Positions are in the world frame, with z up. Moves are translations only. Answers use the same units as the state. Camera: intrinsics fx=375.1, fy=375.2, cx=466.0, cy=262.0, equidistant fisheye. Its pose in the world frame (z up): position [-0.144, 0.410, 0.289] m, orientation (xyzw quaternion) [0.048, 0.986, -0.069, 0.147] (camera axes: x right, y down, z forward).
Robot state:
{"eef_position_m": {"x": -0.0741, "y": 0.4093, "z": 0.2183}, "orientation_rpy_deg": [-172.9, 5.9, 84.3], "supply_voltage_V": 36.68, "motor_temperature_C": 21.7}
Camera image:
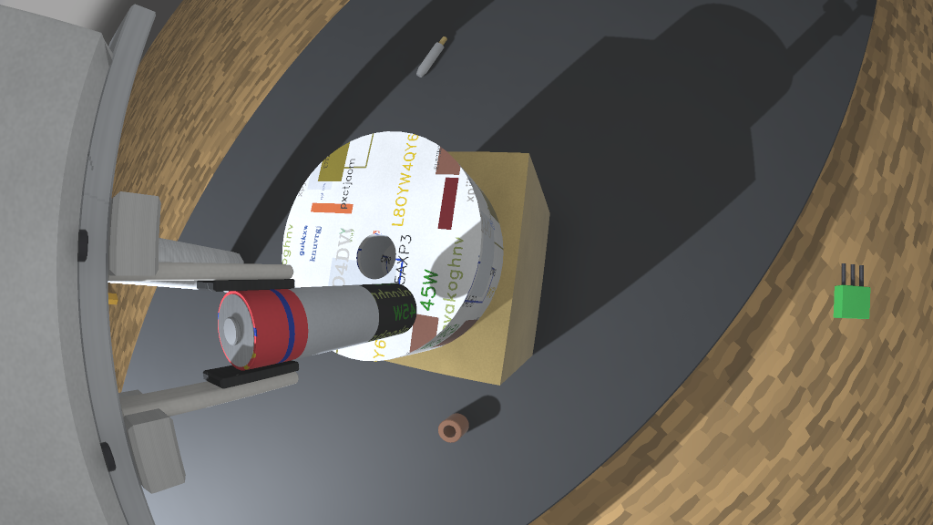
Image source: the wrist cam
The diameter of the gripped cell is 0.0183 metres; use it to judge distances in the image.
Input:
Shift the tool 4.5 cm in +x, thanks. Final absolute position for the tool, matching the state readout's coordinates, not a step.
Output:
{"x": -0.0291, "y": 0.4093, "z": 0.2183}
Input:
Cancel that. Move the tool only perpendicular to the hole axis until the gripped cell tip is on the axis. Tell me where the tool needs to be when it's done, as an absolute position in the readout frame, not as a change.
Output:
{"x": -0.0602, "y": 0.3870, "z": 0.2183}
